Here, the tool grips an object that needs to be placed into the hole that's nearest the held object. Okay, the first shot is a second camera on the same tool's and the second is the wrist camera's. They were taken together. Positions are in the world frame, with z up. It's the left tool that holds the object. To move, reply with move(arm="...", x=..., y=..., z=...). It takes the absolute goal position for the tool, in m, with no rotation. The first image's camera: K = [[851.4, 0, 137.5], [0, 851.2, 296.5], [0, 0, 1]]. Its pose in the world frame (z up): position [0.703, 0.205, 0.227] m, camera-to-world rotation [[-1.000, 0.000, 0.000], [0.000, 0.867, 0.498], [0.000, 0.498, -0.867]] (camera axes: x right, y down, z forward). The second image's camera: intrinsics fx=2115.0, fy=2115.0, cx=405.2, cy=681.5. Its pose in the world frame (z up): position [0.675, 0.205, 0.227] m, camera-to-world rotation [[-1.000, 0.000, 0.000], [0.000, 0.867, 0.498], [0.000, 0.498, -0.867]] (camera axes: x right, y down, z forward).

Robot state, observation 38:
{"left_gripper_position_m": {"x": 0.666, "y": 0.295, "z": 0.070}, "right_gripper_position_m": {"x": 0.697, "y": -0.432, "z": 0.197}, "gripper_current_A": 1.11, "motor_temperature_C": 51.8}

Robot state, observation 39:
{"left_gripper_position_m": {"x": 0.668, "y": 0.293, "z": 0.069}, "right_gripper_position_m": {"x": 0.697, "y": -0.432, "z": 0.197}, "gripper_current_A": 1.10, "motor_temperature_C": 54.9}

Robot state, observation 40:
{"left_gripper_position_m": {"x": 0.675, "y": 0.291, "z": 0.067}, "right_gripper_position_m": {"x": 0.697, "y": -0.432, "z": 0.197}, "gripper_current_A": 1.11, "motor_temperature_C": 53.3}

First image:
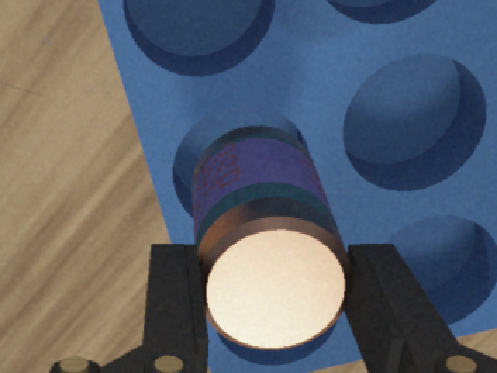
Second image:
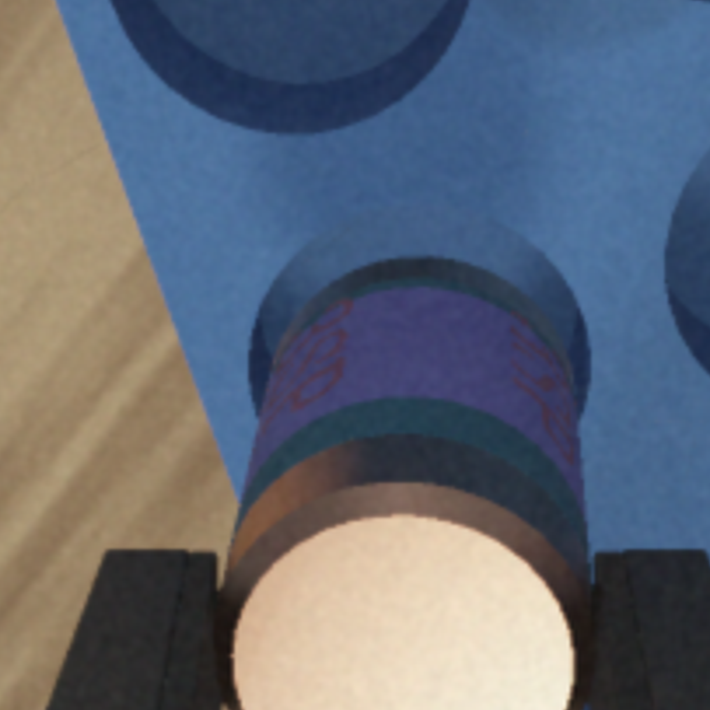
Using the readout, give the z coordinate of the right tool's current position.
0.197

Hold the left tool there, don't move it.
move(arm="left", x=0.675, y=0.291, z=0.067)
